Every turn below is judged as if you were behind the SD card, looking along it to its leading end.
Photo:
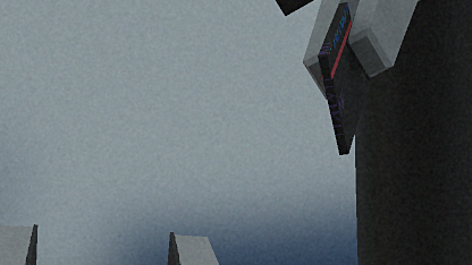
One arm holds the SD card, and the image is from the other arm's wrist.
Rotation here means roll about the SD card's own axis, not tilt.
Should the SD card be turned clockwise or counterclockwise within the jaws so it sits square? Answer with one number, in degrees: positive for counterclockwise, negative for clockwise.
-18.9

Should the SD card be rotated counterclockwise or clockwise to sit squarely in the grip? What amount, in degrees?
clockwise, 18.9°
